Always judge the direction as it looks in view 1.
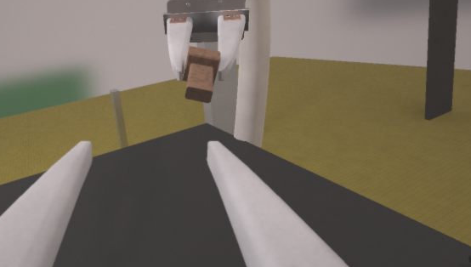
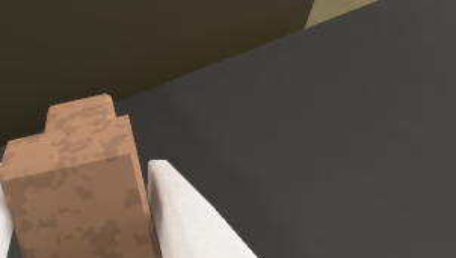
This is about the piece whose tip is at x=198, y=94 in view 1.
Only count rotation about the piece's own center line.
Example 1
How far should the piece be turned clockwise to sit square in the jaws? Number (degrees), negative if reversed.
-13
